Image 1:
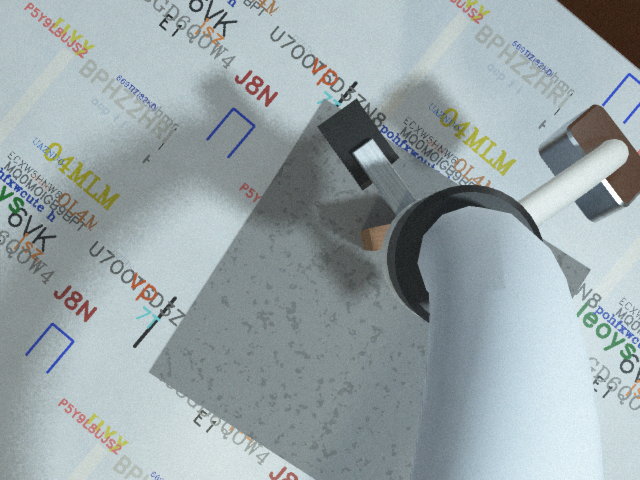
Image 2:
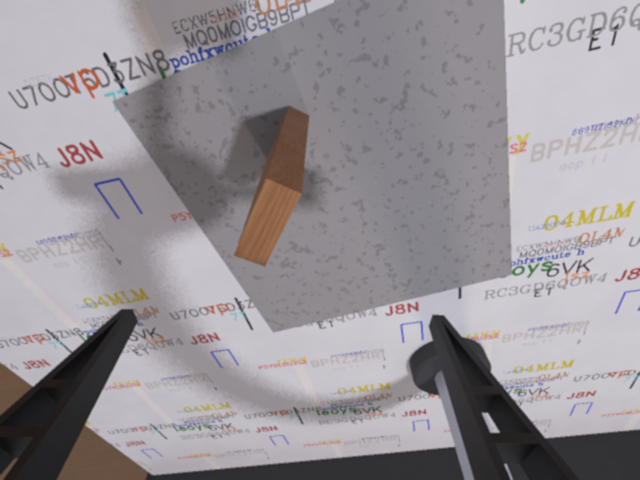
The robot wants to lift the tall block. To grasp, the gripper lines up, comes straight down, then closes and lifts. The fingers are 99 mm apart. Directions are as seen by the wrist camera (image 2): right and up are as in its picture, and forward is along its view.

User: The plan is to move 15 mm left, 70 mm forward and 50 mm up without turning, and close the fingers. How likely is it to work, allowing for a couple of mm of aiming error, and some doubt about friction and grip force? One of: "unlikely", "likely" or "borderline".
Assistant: likely

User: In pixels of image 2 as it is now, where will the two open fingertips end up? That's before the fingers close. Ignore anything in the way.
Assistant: (180, 193) and (360, 198)

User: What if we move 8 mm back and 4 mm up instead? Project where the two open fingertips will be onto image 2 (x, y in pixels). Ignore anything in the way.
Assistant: (120, 308) and (439, 314)

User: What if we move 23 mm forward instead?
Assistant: (167, 302) and (411, 307)

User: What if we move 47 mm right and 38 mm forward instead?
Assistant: (288, 295) and (505, 299)
